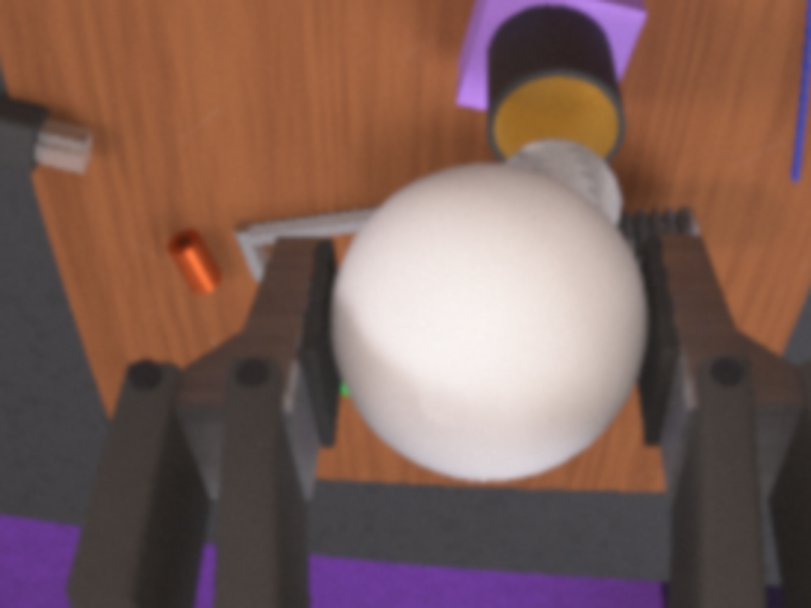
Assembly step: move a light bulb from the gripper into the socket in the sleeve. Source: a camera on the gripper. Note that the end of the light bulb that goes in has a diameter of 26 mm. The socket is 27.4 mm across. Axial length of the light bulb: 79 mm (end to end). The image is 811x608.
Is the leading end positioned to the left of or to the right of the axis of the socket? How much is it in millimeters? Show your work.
Leading end at (558, 196), socket at (556, 128)
Gap along the axis ≈ 24.8 mm
Pushed straight in, it lands at (552, 125)
Its miss has a component of 3.6 px to the left
Scale that way ≈ 4.53 px/mm
Offset = 3.6 / 4.53 = 0.8 mm
Answer: left, 0.8 mm
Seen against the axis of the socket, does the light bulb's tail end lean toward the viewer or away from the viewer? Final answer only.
toward
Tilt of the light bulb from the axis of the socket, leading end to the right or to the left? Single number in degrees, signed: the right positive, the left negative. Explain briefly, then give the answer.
Leading end at (558, 196)
50 mm back along its center line: (498, 305)
If it were straight, that would be at (574, 390)
The difference has a component of 67.2 px to the left
At about 6.2 px/mm, that's 67.2 / 6.2 = 10.8 mm
Its tail end leans asin(10.8 / 50) = 12° that way, so its leading end points to the right
Answer: 12
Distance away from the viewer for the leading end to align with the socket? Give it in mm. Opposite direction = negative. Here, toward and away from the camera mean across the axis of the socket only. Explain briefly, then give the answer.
Leading end at (558, 196), socket at (556, 128)
Gap along the axis ≈ 24.8 mm
Pushed straight in, it lands at (552, 125)
Its miss has a component of 3.8 px toward the viewer
Scale that way ≈ 3.66 px/mm
Offset = 3.8 / 3.66 = 1.0 mm
Answer: 1.0
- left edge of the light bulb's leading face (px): (502, 197)
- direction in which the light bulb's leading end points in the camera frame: [0.27, -0.45, 0.85]
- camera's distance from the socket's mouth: 22.0 cm
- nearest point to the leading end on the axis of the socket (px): (563, 200)
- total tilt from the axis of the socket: 24°
